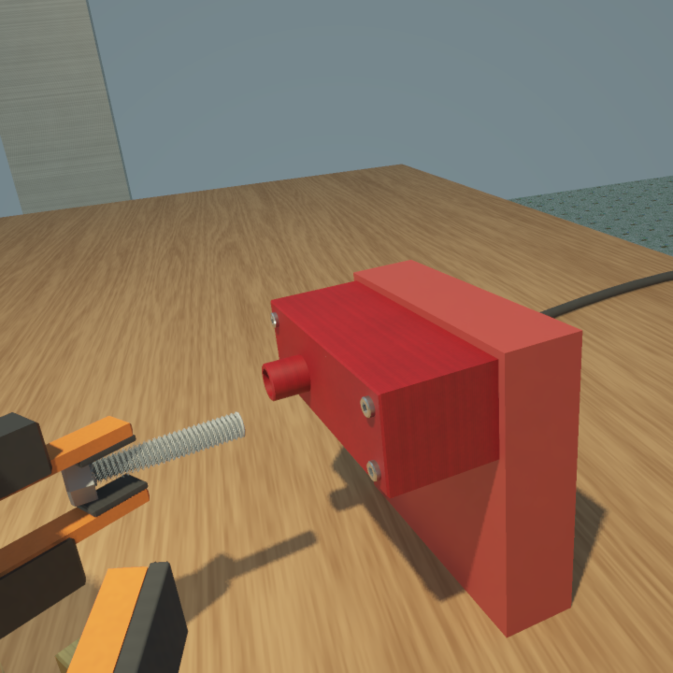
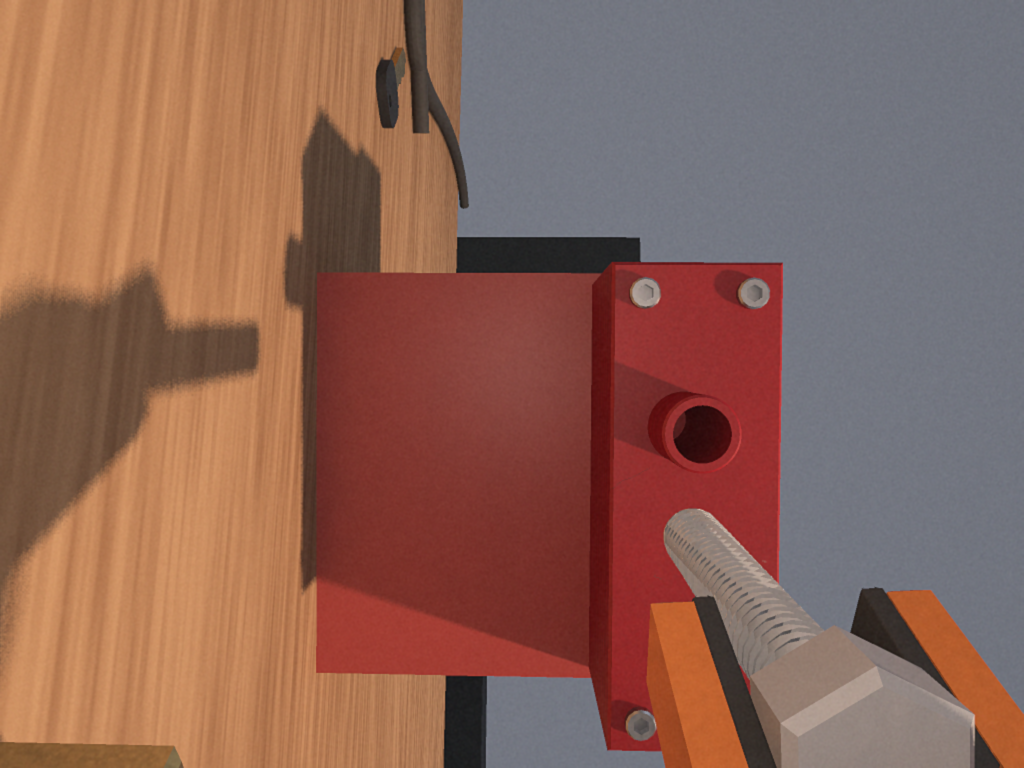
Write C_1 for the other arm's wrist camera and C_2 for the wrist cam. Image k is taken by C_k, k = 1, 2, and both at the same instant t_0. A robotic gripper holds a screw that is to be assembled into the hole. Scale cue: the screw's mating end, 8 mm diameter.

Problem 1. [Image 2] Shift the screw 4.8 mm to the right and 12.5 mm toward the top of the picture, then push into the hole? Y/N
No. Swing the screw's tail end 4° toward the top of the picture, pivoting on its tip. Then make that move, and guide it straight in.
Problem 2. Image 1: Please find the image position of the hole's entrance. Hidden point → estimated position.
(267, 382)
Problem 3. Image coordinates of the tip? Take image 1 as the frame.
(241, 424)
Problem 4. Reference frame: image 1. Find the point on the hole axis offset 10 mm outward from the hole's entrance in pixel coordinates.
(236, 391)
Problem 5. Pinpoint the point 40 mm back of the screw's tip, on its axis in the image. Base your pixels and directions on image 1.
(99, 470)
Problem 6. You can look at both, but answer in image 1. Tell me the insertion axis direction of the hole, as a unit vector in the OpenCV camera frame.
[0.91, -0.23, 0.33]
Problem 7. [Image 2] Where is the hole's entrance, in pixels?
(702, 434)
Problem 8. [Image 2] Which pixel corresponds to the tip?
(691, 535)
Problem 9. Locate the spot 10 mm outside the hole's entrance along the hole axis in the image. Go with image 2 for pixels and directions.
(721, 441)
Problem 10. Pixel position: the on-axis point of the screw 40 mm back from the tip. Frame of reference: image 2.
(823, 702)
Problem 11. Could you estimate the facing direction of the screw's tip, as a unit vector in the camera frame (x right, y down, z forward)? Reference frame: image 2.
[0.02, -0.09, 1.00]
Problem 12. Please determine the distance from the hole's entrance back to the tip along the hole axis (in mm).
12.7 mm
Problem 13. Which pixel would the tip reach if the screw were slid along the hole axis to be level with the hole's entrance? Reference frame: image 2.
(670, 514)
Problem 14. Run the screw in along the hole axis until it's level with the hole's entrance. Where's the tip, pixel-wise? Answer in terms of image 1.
(282, 412)
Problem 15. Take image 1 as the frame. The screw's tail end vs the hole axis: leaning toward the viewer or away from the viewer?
toward
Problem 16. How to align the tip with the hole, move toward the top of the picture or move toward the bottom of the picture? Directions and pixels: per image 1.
up
